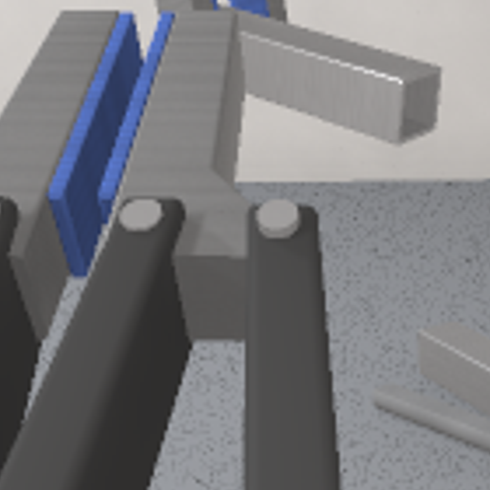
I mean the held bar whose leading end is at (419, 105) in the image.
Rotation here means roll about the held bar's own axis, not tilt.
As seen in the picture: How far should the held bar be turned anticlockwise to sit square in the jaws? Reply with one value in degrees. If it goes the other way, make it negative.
-14
